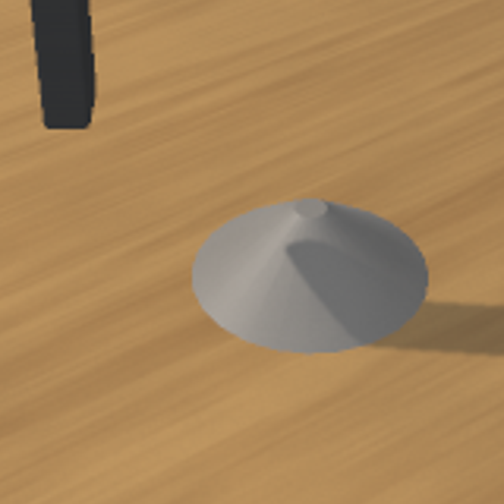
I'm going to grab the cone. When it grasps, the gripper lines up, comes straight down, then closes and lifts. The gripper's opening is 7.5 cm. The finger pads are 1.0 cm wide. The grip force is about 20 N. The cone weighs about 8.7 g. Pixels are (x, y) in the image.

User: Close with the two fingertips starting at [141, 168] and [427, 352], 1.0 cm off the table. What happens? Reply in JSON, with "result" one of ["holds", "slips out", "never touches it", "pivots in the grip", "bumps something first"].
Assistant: {"result": "slips out"}
